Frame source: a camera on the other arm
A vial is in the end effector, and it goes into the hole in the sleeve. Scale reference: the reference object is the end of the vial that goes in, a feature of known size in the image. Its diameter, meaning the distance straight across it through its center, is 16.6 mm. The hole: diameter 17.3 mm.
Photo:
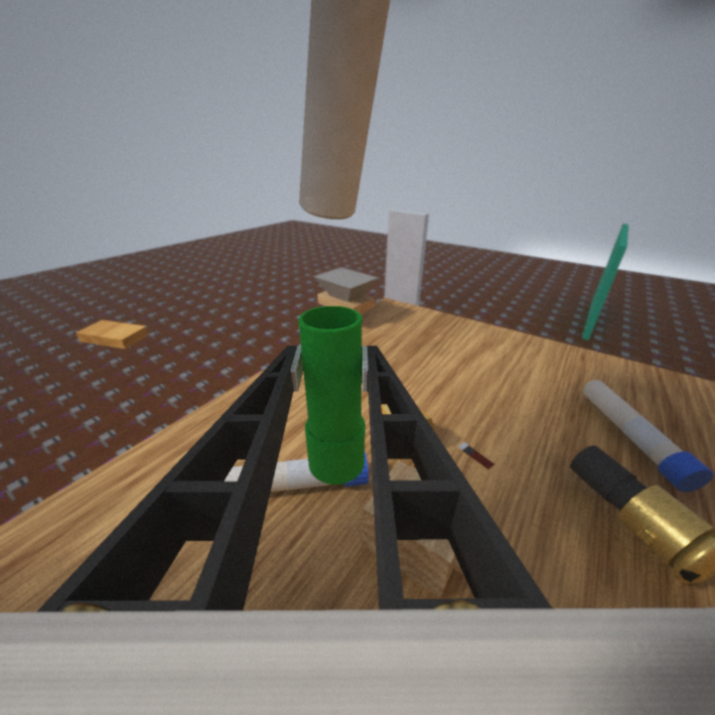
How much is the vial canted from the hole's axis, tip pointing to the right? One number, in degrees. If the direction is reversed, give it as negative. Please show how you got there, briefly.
Tip at x=327, y=209
30 mm back along its center line: x=341, y=81
If it were straight, that would be at x=321, y=80
The difference has a component of 19.4 px to the right
At about 4.09 px/mm, that's 19.4 / 4.09 = 4.7 mm
Its rear end leans asin(4.7 / 30) = 9° that way, so its tip points to the left
Answer: -9

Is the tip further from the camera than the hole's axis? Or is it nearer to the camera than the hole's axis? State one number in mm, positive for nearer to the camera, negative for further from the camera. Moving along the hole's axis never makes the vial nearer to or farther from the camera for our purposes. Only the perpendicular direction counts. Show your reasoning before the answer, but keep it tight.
Tip at x=327, y=209, hole at x=330, y=317
Gap along the axis ≈ 29.4 mm
Pushed straight in, it lands at x=330, y=303
Its miss has a component of 13.6 px further from the camera
Scale that way ≈ 1.18 px/mm
Offset = 13.6 / 1.18 = 11.5 mm
Answer: -11.5

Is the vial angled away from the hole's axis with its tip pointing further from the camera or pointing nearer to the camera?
further
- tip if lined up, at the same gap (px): x=326, y=215
